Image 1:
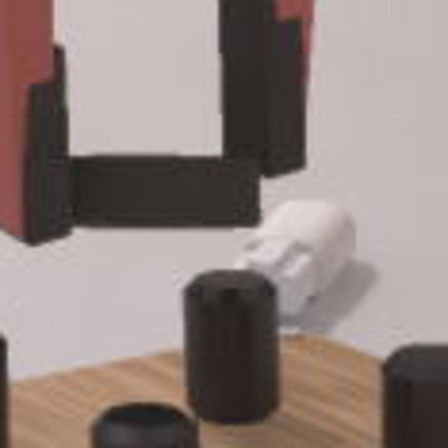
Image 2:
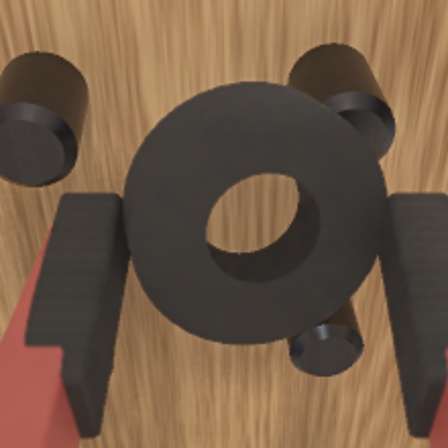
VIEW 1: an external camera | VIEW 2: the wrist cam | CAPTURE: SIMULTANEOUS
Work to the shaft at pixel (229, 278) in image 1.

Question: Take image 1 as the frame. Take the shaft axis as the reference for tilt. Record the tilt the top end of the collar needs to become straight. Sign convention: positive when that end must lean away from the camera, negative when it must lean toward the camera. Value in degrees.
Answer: -17°

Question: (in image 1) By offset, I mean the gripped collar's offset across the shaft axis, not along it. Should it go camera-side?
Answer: No.

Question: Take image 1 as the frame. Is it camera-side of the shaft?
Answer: Yes.

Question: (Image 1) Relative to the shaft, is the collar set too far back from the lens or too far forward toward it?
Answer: Too far forward toward the lens, 11 mm.

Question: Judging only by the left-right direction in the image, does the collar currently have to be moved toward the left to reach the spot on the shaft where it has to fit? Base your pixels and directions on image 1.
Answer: No

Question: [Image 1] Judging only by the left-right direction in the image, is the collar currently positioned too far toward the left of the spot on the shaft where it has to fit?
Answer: Yes

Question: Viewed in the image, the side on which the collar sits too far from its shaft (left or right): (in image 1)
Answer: Left
